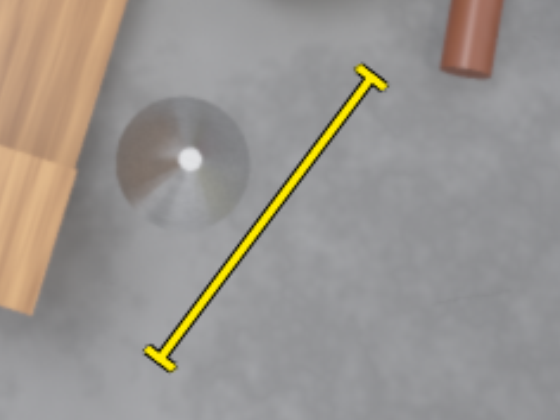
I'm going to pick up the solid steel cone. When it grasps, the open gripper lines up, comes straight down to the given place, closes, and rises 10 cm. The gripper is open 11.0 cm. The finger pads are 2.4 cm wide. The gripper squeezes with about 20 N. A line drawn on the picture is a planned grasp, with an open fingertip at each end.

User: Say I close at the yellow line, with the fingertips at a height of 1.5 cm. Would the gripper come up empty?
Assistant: Yes.
